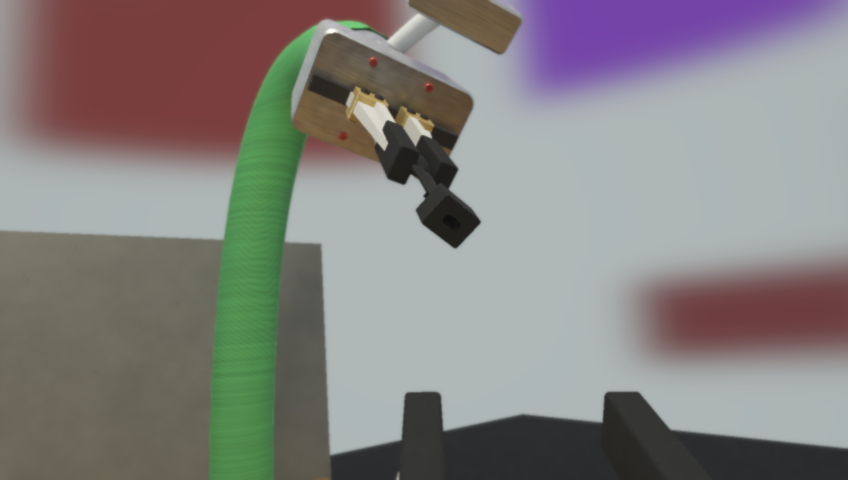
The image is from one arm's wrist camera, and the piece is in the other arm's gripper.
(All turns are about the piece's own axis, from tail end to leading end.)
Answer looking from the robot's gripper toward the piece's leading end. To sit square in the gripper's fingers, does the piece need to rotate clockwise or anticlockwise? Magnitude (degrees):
17° clockwise
